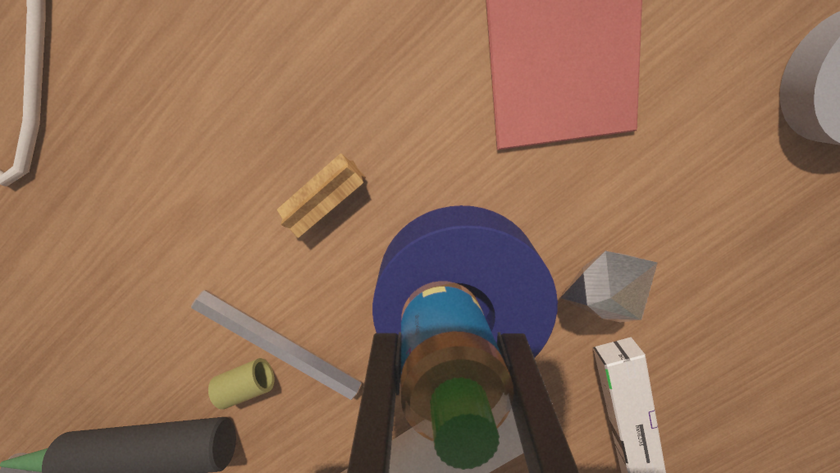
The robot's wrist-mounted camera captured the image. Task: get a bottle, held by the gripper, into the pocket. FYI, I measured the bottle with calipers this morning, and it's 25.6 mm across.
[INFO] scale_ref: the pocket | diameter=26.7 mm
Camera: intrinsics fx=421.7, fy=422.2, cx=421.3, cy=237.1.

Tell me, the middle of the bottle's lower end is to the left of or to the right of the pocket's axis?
Left
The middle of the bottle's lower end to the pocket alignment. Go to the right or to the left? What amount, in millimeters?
Right, 4.5 mm
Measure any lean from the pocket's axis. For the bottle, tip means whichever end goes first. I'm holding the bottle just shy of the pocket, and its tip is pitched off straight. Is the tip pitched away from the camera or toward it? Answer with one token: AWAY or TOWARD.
AWAY
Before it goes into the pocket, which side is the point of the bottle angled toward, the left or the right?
It's angled toward the left.
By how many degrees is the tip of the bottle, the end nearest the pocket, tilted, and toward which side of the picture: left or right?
3° to the left
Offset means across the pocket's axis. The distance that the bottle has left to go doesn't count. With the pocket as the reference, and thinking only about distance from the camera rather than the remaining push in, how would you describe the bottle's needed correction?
Further from the camera
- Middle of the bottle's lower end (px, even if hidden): (440, 316)
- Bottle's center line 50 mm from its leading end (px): (462, 420)
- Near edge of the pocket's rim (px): (451, 283)
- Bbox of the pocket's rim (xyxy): [414, 282, 495, 352]
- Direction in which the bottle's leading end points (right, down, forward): [-0.04, -0.25, 0.97]
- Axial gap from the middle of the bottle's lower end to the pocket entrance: 3.3 mm
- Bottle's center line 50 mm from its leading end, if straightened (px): (450, 440)
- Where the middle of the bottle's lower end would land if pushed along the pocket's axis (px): (440, 311)
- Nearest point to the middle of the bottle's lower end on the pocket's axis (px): (455, 324)
